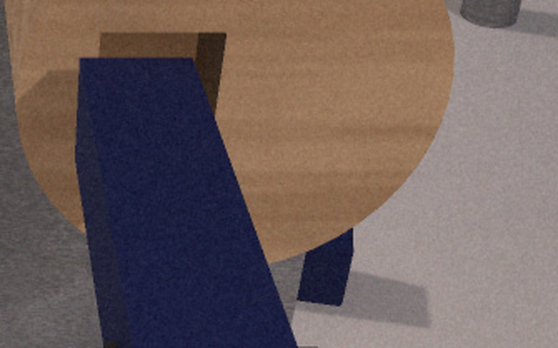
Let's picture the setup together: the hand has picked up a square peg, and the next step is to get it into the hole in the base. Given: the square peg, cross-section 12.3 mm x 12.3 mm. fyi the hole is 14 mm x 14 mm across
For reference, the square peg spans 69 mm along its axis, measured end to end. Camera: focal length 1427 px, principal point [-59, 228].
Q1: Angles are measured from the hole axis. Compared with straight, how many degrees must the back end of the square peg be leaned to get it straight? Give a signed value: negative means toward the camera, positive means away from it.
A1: +6°
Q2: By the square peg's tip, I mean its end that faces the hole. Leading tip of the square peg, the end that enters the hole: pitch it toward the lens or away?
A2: Toward the lens
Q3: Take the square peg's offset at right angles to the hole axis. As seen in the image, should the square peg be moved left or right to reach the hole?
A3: Right
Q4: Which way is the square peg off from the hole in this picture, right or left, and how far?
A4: Left, 3 mm
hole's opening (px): [157, 87]
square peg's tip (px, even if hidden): [132, 107]
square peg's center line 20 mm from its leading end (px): [153, 192]
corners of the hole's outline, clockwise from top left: [100, 32], [226, 32], [211, 140], [91, 140]
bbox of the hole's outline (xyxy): [91, 32, 226, 140]
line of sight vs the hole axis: 31 deg
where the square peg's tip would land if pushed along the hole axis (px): [127, 88]
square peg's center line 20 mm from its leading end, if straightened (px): [156, 209]
